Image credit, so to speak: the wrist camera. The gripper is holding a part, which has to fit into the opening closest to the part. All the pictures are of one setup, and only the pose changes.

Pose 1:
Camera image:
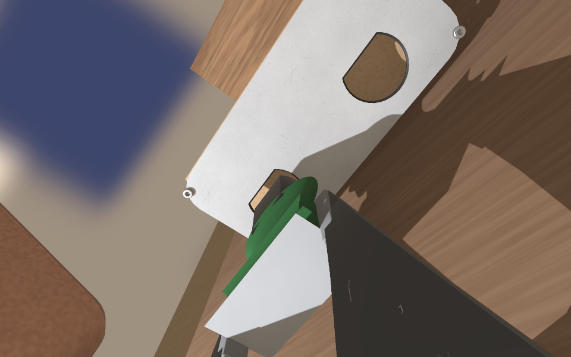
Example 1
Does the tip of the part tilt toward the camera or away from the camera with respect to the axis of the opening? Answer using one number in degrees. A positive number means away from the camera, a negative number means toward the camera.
0
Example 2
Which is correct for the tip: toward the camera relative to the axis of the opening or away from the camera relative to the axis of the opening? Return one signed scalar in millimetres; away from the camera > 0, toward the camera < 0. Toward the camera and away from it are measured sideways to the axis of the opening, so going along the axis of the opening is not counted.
-3
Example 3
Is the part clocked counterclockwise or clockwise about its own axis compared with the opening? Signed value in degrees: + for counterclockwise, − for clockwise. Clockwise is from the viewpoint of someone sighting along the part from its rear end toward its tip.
0
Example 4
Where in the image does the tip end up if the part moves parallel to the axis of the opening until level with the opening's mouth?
(279,192)
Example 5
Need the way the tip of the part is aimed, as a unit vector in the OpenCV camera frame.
[-0.02, -0.36, 0.93]

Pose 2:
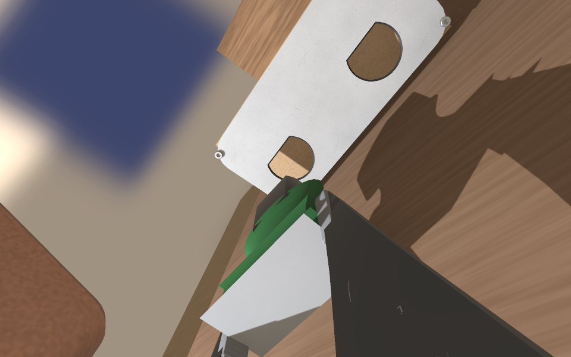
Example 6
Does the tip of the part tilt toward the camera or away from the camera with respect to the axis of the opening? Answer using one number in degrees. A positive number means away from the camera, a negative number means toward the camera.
3
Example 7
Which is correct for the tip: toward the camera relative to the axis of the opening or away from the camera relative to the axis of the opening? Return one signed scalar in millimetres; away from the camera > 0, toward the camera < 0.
2
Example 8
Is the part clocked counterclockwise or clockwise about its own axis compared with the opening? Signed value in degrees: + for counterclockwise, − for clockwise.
-5
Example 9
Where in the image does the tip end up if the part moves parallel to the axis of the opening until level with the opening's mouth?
(288,162)
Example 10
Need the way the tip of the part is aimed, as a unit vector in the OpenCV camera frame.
[0.00, -0.36, 0.93]

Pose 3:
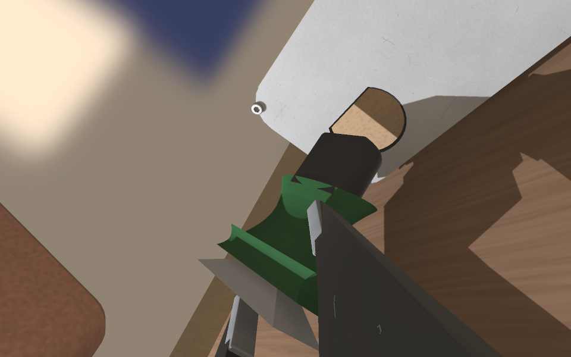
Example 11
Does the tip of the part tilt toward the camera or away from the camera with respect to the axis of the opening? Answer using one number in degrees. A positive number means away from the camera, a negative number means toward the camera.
-29
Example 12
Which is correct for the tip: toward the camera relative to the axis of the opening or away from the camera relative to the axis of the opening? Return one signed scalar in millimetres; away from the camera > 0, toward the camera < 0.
7
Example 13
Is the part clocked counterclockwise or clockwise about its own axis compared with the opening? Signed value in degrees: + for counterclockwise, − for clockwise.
-28
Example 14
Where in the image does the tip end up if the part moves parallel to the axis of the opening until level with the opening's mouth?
(355,133)
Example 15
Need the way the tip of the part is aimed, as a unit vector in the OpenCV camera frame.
[0.55, -0.80, 0.24]

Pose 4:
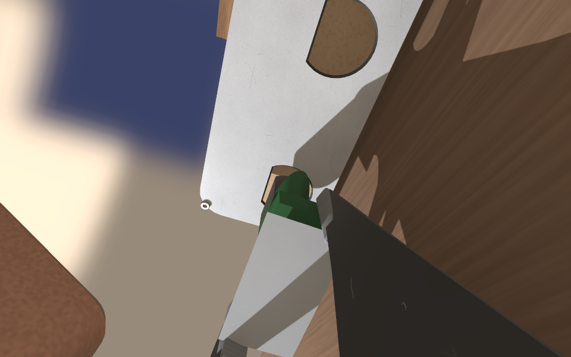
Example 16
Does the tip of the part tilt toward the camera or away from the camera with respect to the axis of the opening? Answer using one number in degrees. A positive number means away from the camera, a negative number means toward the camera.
14
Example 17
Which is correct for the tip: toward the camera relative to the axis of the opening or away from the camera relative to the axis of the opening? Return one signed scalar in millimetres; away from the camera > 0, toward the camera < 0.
-2
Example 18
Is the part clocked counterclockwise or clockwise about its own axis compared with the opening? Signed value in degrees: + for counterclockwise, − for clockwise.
-3
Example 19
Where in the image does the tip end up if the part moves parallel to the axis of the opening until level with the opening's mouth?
(284,187)
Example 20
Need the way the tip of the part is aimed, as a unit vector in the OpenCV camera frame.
[0.00, -0.36, 0.93]

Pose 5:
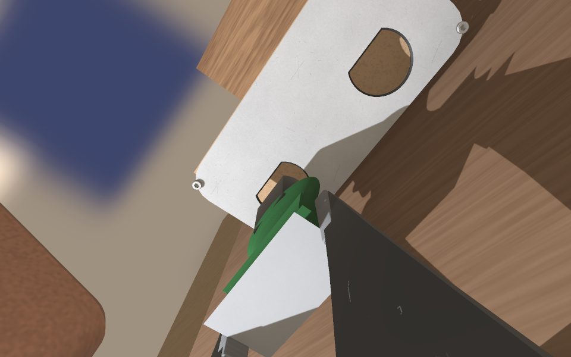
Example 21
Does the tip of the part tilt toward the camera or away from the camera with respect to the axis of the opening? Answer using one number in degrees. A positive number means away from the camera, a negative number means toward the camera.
0
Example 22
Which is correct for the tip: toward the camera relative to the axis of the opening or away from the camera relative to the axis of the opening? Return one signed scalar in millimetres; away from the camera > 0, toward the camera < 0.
0
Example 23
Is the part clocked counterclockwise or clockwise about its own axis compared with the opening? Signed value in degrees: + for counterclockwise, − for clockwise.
0
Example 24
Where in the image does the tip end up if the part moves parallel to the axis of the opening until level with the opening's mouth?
(282,188)
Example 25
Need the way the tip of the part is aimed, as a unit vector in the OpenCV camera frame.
[0.00, -0.36, 0.93]

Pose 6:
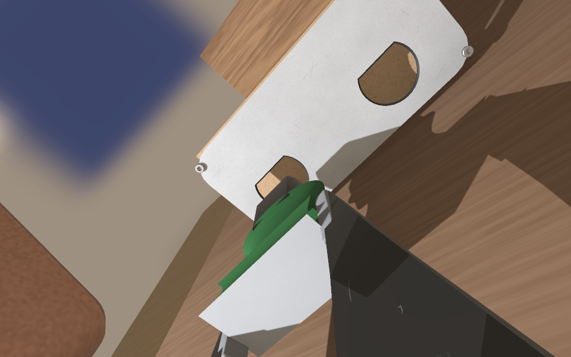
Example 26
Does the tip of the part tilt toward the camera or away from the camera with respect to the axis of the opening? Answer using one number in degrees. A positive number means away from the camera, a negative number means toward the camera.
0
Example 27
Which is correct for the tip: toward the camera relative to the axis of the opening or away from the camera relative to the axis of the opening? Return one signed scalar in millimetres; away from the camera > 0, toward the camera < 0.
1
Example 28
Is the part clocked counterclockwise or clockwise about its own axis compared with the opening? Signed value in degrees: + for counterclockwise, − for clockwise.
0
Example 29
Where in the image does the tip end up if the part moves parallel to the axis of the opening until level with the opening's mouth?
(283,182)
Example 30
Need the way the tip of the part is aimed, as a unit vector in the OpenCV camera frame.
[0.00, -0.36, 0.93]

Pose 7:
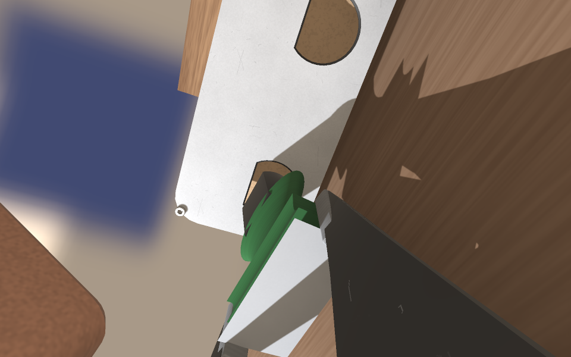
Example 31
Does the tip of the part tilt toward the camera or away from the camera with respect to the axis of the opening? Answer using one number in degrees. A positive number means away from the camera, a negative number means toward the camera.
-2
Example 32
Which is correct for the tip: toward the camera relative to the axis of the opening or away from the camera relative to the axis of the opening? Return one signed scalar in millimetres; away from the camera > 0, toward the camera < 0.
2
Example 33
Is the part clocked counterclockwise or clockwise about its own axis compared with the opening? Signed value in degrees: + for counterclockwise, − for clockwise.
-11
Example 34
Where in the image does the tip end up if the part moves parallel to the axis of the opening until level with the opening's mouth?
(265,192)
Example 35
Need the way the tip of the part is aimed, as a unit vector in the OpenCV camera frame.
[-0.16, -0.41, 0.90]

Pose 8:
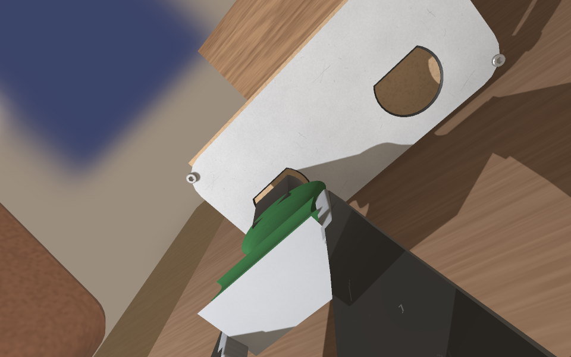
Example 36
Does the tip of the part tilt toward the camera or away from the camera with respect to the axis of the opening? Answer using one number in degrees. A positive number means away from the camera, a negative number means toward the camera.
0
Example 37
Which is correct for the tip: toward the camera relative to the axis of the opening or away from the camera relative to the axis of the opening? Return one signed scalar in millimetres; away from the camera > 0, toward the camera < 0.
0
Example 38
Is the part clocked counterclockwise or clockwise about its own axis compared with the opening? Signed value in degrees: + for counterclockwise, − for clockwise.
0
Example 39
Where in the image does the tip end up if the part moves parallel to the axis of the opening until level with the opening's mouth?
(282,196)
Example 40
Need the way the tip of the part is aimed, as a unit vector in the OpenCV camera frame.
[0.00, -0.37, 0.93]
